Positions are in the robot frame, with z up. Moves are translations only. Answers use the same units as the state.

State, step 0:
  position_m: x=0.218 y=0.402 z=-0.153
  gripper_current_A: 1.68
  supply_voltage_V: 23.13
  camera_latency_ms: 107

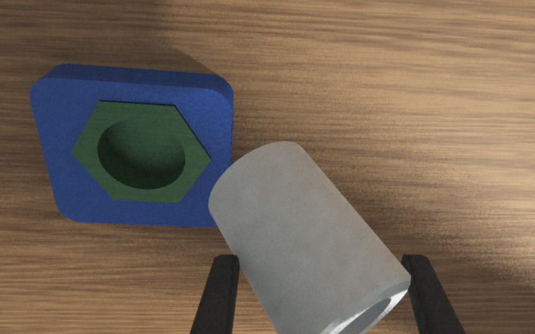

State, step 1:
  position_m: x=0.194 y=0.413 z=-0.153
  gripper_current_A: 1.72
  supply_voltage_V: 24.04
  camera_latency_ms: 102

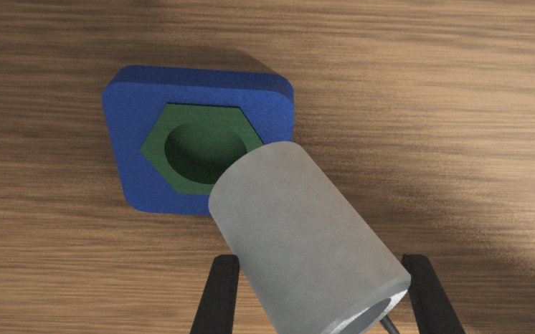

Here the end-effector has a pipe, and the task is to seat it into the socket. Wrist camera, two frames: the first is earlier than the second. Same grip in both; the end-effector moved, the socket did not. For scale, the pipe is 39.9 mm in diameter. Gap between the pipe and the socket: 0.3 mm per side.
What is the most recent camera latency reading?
102 ms
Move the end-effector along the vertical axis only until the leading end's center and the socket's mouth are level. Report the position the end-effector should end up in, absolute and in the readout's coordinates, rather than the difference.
x=0.194 y=0.413 z=-0.199
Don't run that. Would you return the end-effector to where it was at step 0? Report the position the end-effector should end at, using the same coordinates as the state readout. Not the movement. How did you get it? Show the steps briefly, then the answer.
Now at x=0.194 y=0.413 z=-0.153
Move by x=0.024 y=-0.011 z=0.000
x: 0.194 + 0.024 = 0.218
y: 0.413 - 0.011 = 0.402
z: -0.153 + 0.000 = -0.153
=> x=0.218 y=0.402 z=-0.153
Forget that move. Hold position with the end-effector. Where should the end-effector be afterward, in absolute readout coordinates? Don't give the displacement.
x=0.194 y=0.413 z=-0.153
